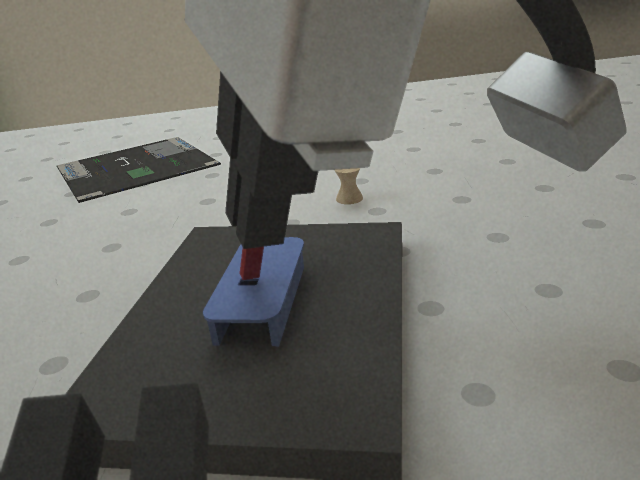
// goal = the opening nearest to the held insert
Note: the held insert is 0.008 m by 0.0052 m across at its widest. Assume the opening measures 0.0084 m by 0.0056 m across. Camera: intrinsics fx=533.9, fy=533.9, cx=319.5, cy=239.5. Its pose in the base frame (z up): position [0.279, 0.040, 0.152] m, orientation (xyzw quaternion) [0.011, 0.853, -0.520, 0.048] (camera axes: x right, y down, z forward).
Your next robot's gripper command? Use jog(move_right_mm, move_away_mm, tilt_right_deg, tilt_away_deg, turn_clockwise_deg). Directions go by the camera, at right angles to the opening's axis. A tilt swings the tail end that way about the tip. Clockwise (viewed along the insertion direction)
jog(-0.9, 0.3, -13, 12, 33)
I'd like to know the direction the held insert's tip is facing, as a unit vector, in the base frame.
[0.27, -0.15, -0.95]
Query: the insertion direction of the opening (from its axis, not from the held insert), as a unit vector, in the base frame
[0.00, 0.00, -1.00]
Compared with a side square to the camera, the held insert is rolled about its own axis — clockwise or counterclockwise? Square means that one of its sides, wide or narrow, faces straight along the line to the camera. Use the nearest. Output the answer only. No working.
Counterclockwise
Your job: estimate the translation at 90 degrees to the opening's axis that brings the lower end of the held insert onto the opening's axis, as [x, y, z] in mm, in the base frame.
[1.0, -0.1, 0.0]
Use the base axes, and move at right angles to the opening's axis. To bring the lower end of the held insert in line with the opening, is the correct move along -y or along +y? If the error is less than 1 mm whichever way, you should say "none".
none
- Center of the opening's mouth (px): (248, 281)
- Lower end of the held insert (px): (249, 275)
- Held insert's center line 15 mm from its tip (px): (253, 249)
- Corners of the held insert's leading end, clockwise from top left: (239, 272), (256, 270), (259, 277), (242, 280)
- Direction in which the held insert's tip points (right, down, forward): [-0.18, 0.79, 0.58]
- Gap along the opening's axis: 3.2 mm
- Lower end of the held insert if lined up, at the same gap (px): (247, 275)
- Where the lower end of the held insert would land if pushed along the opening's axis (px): (250, 281)
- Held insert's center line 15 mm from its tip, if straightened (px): (244, 245)
